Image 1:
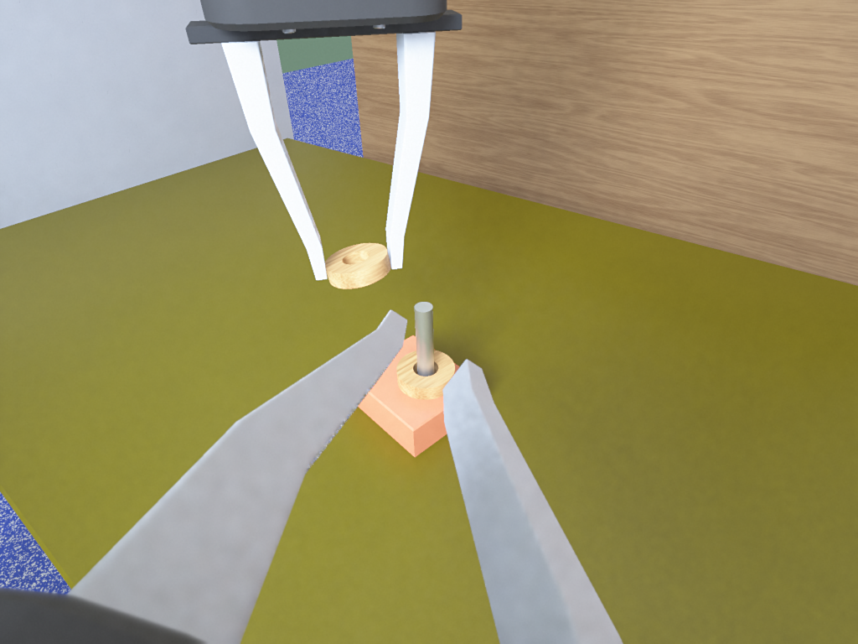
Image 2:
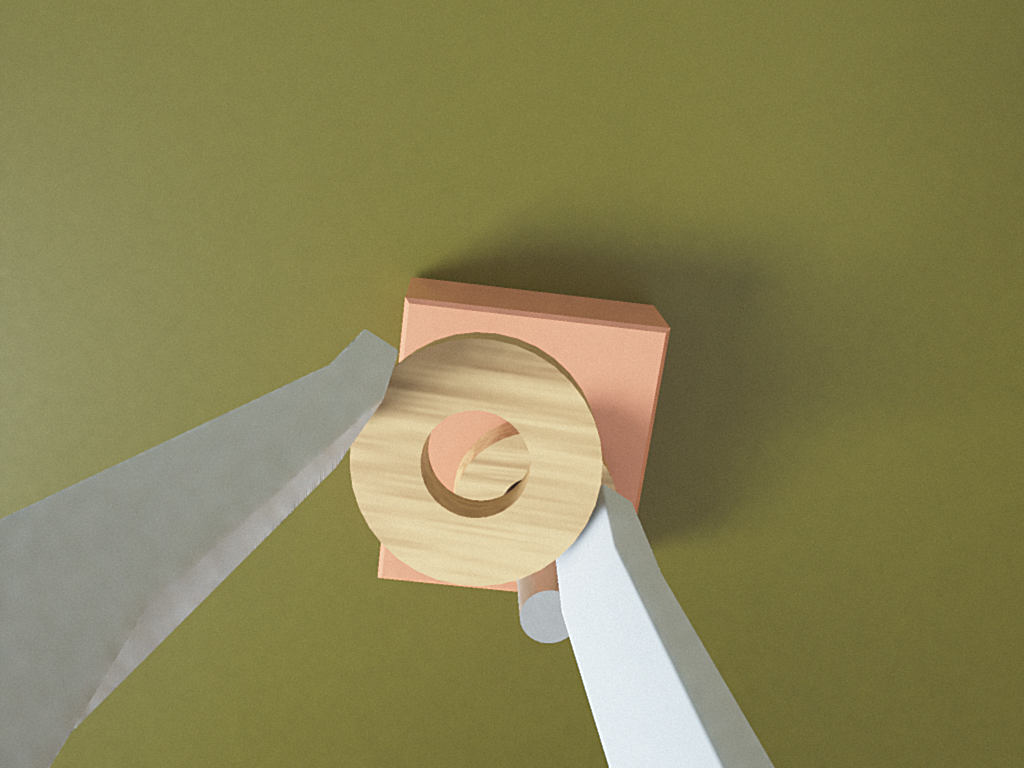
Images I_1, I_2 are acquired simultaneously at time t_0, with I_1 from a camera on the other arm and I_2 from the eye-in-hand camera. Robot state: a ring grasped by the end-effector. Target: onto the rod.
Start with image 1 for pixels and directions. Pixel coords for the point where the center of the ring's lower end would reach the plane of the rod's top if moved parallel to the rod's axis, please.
[362, 293]
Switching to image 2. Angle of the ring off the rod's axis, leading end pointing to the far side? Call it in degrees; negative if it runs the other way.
9
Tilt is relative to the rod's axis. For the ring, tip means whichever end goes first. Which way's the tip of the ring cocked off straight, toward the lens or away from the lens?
Away
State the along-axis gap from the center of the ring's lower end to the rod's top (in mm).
13.8 mm
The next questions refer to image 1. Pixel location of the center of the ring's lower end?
[360, 272]
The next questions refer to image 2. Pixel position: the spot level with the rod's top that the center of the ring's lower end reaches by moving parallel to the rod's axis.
[479, 419]
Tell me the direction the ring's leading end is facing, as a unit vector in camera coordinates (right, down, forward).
[0.05, -0.15, 0.99]
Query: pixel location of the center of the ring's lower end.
[479, 450]
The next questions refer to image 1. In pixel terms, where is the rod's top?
[423, 306]
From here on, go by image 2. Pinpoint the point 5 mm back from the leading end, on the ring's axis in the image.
[477, 457]
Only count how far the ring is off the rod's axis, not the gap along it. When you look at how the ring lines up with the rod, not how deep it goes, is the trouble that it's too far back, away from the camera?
No
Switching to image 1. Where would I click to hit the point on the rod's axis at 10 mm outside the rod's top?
[423, 291]
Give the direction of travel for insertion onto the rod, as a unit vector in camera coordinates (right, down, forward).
[0.02, 0.80, 0.59]
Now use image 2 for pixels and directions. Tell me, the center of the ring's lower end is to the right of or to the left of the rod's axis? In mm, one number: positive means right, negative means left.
-8.8
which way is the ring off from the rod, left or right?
left
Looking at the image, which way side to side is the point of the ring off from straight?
Right
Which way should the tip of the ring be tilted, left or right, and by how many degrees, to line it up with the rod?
Left, 3 degrees
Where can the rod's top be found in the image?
[549, 616]
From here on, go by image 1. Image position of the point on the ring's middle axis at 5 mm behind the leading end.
[358, 264]
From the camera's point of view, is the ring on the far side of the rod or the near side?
The far side
